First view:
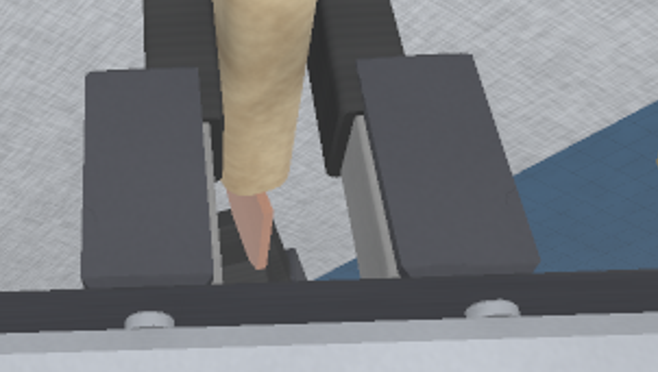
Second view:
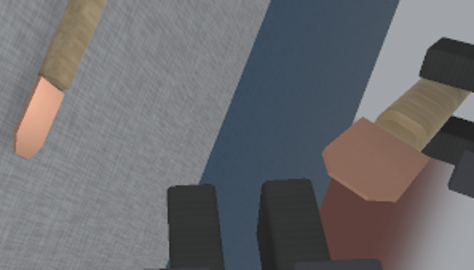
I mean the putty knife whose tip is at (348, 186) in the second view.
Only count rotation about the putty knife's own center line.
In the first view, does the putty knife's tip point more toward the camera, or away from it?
away

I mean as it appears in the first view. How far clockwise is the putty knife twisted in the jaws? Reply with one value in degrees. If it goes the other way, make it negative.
-14.1
